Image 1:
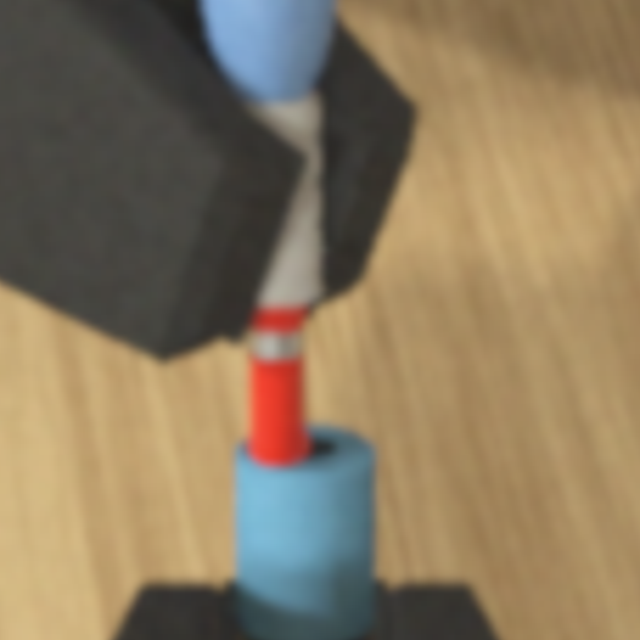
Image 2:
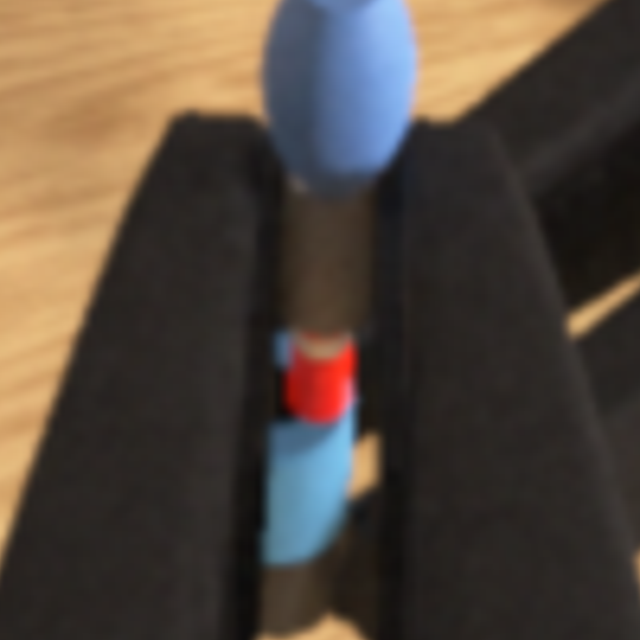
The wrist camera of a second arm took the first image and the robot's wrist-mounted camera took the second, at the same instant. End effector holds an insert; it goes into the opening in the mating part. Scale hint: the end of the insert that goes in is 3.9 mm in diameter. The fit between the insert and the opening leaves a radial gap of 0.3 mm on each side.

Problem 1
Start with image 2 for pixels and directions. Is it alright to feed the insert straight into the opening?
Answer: No. Shift the insert 3 mm to the left. Then slide it straight in.
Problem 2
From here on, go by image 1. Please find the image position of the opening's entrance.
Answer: [305, 447]
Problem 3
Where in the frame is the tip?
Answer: [279, 455]
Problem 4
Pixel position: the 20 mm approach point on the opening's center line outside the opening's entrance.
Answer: [305, 165]
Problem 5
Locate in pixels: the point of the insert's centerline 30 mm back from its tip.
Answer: [270, 20]
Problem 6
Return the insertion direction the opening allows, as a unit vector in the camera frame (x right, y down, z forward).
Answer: [0.00, 0.97, 0.26]
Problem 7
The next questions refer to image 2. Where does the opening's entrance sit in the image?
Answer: [278, 395]
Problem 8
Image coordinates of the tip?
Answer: [318, 397]
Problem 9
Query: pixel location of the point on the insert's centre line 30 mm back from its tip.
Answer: [335, 110]
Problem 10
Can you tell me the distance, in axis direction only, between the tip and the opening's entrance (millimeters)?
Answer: 0 mm
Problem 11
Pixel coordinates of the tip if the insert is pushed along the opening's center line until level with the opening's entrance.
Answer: [318, 398]
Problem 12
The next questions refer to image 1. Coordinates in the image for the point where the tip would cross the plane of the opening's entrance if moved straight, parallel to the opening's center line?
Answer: [279, 457]
